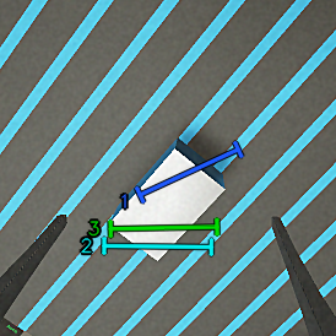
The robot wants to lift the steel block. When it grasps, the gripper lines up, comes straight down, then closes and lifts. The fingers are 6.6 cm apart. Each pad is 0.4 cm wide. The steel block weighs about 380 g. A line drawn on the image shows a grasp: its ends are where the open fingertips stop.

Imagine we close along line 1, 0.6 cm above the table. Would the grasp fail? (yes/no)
yes
